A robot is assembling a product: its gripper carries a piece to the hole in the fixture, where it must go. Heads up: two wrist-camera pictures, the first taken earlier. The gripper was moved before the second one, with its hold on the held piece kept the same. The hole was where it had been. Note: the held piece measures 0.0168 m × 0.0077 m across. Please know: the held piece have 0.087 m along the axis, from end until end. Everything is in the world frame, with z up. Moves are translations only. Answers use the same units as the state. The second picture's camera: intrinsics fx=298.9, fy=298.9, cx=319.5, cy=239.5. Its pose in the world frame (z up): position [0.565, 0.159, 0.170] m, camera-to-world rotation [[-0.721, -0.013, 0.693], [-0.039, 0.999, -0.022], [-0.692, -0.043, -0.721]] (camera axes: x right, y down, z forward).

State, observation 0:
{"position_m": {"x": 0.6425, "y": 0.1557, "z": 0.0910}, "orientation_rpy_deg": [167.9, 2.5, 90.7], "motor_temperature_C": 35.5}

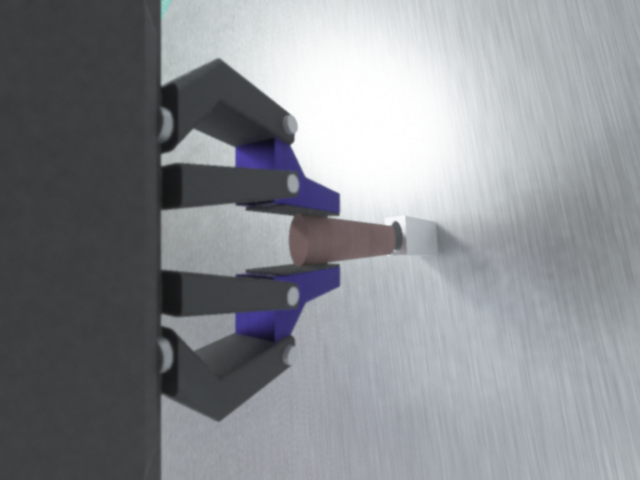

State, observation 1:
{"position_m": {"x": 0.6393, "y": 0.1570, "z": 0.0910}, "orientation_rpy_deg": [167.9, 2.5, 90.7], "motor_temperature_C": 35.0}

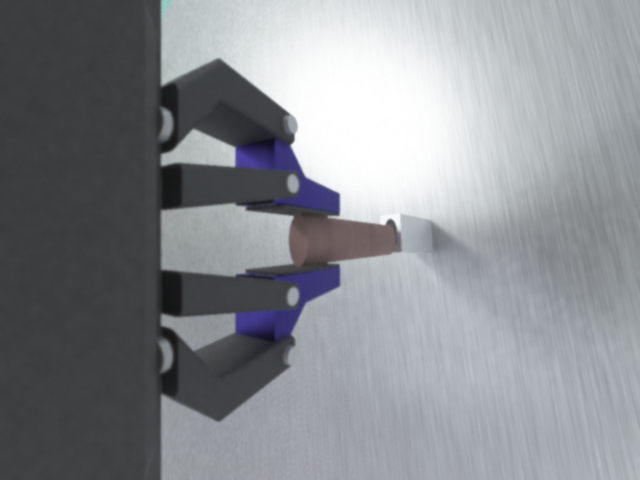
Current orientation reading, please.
[167.9, 2.5, 90.7]

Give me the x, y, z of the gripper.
{"x": 0.6393, "y": 0.1570, "z": 0.0910}

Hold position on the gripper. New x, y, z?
{"x": 0.6393, "y": 0.1570, "z": 0.0910}
